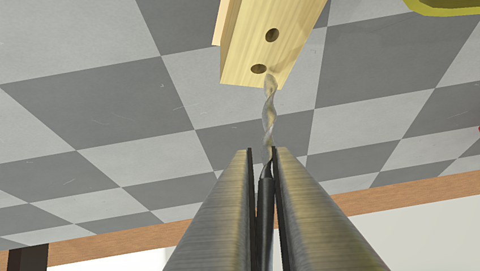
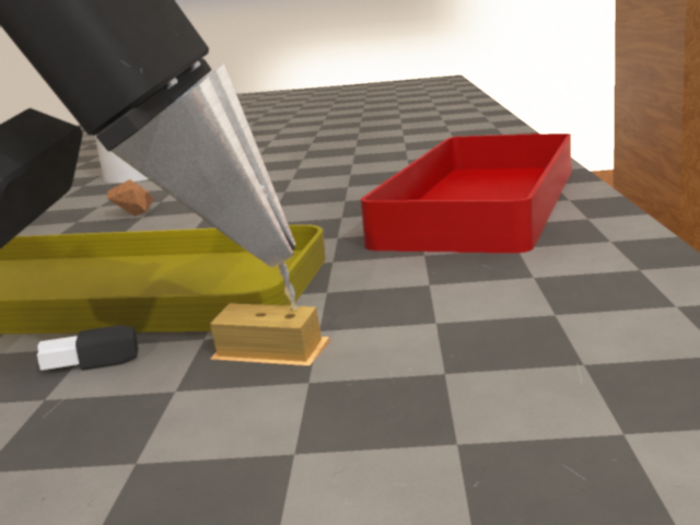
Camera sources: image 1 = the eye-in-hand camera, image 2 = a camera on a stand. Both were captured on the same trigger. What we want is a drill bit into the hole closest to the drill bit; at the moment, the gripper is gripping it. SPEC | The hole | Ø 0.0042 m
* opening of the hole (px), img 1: [258, 69]
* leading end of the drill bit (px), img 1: [271, 77]
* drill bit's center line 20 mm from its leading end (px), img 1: [268, 144]
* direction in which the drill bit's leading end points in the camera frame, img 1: [0.07, -0.85, 0.53]
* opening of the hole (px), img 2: [289, 316]
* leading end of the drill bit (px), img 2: [294, 308]
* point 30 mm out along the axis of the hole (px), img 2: [276, 245]
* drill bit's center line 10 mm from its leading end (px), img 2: [288, 287]
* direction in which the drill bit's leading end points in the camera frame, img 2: [0.21, 0.85, 0.48]
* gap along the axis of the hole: 2 mm
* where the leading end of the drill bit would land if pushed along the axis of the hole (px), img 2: [295, 312]
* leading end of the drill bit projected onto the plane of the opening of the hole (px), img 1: [270, 72]
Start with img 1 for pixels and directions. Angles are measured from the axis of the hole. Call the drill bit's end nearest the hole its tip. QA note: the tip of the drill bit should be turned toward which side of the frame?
Left
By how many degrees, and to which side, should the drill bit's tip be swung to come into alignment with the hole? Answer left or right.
5 degrees, left
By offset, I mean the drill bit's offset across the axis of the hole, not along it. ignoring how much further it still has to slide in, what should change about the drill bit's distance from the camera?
make it closer
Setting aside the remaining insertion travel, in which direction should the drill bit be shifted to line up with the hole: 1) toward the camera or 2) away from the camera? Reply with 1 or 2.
1
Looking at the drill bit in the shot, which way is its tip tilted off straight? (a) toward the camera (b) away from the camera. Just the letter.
b
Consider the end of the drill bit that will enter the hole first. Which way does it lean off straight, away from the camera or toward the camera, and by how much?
Away from the camera, 4°
